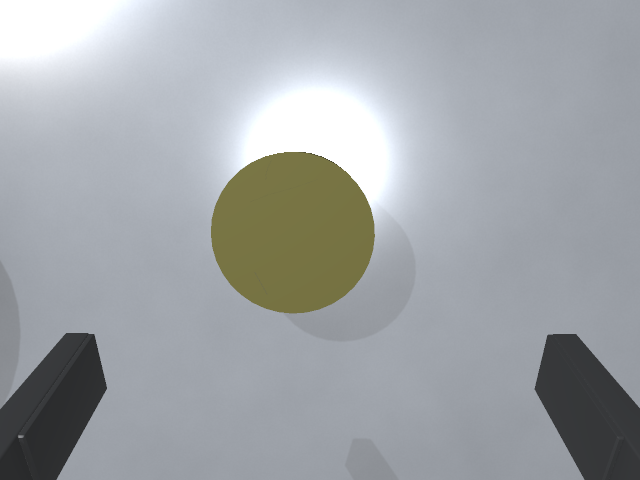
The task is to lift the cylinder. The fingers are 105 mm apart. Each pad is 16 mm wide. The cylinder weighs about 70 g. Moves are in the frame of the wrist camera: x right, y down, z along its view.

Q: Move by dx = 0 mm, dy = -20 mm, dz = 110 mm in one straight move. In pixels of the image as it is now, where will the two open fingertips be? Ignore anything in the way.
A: [206, 259] and [434, 259]

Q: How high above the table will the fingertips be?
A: -15 mm

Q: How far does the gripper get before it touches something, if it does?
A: About 96 mm

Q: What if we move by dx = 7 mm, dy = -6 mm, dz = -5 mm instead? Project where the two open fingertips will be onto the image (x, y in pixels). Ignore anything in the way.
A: [124, 342] and [582, 343]

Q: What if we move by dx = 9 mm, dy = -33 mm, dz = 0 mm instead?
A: [138, 222] and [577, 223]

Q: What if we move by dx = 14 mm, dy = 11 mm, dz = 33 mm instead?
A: [193, 369] and [537, 370]

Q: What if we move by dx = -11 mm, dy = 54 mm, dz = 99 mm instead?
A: [176, 429] and [416, 429]

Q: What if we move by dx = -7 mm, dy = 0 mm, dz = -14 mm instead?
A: [39, 377] and [536, 378]

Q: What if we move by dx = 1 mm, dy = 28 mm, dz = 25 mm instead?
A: [140, 438] and [504, 438]

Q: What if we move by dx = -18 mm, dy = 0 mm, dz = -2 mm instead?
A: [22, 363] and [468, 364]
